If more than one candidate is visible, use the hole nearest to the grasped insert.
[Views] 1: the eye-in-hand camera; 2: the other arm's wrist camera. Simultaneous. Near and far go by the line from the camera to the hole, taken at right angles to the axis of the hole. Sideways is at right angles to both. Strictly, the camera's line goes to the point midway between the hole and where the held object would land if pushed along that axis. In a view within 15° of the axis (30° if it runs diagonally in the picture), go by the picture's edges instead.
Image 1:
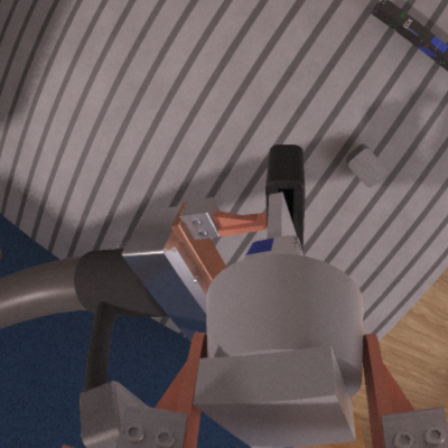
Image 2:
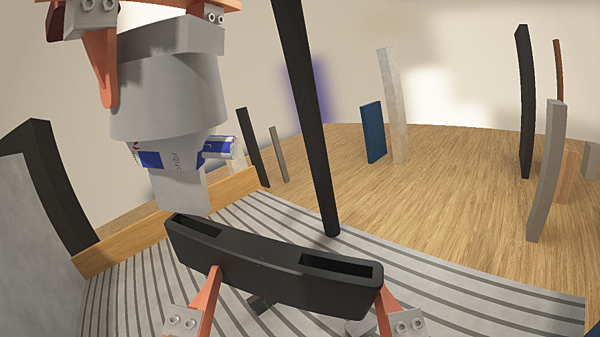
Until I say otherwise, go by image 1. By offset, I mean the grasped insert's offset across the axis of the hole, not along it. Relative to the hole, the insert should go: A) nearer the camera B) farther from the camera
B
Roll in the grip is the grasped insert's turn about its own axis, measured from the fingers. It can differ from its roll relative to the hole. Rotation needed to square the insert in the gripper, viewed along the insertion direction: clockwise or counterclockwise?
Clockwise
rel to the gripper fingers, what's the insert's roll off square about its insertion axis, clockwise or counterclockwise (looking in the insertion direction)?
counterclockwise
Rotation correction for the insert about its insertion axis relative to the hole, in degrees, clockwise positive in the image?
+14
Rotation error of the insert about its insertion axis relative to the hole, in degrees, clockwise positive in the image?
-14
